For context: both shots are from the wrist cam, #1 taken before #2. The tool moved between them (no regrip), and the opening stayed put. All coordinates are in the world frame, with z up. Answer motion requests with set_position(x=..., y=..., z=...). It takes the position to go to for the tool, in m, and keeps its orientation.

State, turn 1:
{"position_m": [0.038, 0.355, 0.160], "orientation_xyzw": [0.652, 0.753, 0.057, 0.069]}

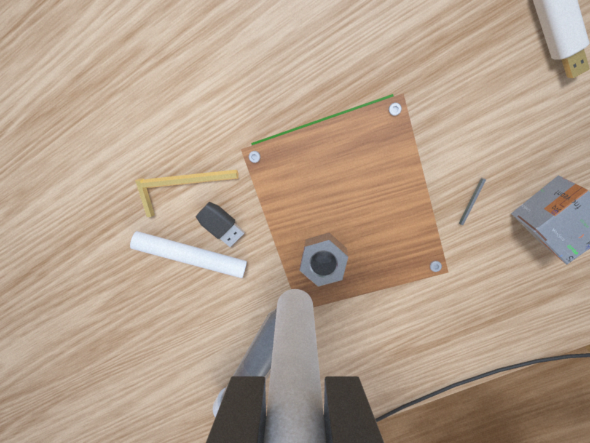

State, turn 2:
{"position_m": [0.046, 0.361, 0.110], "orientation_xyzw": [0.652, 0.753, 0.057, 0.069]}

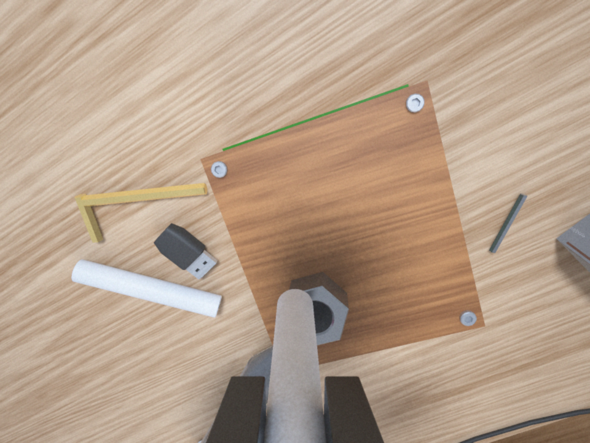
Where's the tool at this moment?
[0.046, 0.361, 0.110]
